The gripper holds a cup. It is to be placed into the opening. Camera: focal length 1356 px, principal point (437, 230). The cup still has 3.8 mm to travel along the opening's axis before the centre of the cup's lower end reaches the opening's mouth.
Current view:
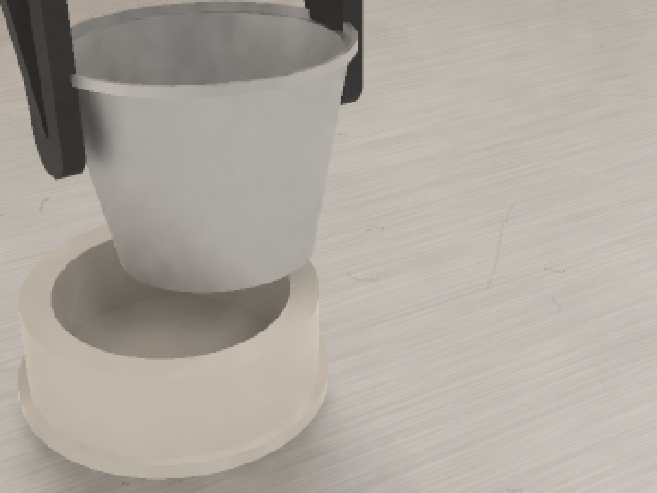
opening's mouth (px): (172, 288)
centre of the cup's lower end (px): (218, 249)
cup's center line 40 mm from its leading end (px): (203, 54)
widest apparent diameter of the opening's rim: 239 px
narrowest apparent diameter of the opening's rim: 130 px
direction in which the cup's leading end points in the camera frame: [0.00, 0.91, 0.41]
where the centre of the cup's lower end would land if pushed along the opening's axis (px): (218, 266)
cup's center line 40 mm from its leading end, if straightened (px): (212, 64)
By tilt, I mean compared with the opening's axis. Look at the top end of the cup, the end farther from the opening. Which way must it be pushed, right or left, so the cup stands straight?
Right
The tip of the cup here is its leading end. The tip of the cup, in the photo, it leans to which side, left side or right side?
right
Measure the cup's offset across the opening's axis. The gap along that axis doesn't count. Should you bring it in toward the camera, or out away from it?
In toward the camera
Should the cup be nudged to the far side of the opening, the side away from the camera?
No
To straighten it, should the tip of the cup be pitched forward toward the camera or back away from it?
The tip should be pitched back away from the camera.
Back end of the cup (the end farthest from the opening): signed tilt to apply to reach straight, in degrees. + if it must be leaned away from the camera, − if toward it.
-8°
